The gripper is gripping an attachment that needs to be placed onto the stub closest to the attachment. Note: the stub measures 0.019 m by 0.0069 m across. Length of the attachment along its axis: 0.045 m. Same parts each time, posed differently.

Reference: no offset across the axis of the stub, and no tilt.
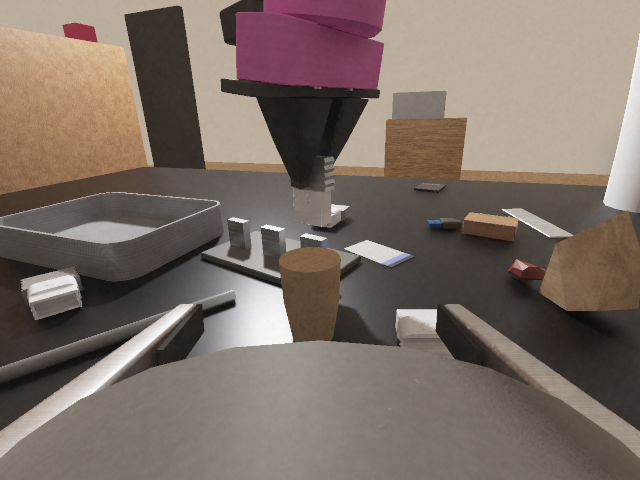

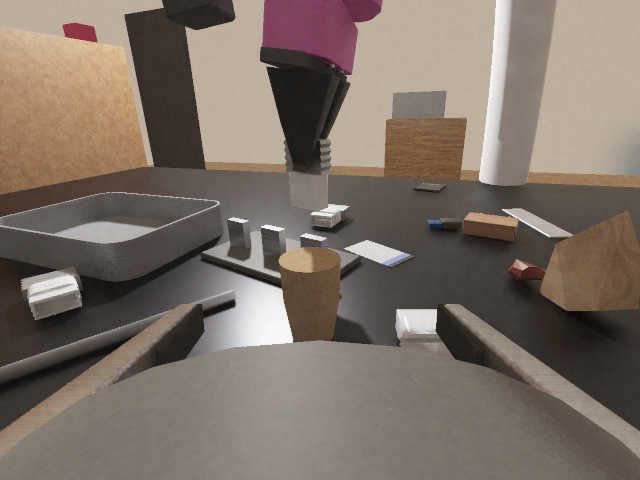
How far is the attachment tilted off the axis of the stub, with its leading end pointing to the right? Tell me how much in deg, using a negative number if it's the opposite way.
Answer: 0
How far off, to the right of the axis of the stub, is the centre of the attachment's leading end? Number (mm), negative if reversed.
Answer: -2.0
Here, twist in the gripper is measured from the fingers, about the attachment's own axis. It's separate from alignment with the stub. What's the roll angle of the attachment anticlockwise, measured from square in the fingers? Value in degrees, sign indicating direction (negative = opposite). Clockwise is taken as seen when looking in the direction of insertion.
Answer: -25
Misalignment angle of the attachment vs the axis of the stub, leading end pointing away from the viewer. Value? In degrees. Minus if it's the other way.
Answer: 0
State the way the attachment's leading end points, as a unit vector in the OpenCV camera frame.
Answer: [0.03, 0.93, 0.36]
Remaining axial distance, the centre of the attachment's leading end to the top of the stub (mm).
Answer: 22.3 mm
